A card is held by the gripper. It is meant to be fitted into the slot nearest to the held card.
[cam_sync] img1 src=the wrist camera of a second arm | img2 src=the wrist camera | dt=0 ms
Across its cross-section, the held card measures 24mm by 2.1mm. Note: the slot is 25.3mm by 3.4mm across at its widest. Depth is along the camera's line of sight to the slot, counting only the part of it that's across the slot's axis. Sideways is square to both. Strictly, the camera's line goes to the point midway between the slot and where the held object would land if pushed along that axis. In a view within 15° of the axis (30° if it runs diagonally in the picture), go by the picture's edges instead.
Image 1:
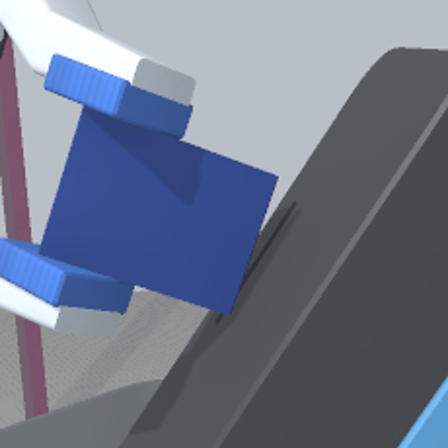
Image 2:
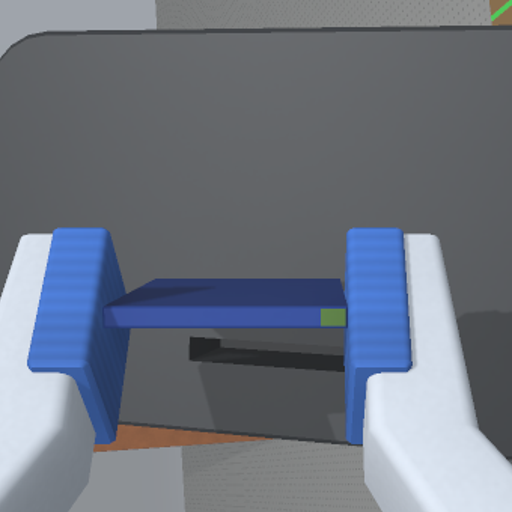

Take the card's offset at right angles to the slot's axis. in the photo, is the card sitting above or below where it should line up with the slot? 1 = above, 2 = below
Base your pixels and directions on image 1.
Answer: 1
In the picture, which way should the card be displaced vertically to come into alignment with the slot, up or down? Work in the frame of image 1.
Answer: Down
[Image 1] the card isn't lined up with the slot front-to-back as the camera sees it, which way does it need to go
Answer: back, away from the camera
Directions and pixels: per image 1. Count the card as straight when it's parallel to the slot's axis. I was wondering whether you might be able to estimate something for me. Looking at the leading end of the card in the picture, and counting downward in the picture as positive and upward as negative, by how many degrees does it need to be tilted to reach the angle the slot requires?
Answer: +14°
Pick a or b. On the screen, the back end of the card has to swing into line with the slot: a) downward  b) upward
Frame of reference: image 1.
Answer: b
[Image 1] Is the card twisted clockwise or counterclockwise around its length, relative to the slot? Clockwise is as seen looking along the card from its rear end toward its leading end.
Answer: Counterclockwise
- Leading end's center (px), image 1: (253, 246)
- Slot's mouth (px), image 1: (255, 263)
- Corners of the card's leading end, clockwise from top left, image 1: (277, 175), (279, 176), (230, 316), (229, 313)
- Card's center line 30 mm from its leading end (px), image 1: (73, 184)
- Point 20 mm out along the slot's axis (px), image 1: (156, 199)
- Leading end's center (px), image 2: (247, 286)
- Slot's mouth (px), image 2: (277, 354)
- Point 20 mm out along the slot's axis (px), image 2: (228, 381)
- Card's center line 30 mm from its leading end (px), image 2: (226, 315)
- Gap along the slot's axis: 3.9 mm
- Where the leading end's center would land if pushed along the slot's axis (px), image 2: (256, 284)
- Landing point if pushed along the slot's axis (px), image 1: (273, 258)
